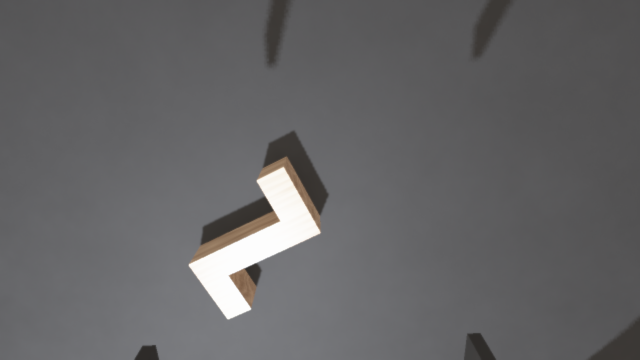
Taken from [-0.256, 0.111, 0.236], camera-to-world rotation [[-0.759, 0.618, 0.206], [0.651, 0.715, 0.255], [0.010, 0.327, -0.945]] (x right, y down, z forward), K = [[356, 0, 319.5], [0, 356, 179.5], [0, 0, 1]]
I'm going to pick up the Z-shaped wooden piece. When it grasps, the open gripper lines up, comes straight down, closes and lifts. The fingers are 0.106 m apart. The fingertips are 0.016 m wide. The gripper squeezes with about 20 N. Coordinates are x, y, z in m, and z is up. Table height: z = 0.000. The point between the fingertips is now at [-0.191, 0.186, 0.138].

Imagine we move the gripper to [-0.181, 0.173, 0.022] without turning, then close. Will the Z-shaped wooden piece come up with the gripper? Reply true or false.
true

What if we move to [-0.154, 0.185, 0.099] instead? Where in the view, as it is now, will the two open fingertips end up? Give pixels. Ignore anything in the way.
[142, 334] and [365, 326]

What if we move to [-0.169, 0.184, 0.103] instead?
[158, 321] and [391, 312]

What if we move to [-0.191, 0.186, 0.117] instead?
[183, 318] and [444, 308]

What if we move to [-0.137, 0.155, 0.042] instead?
[130, 250] and [302, 243]
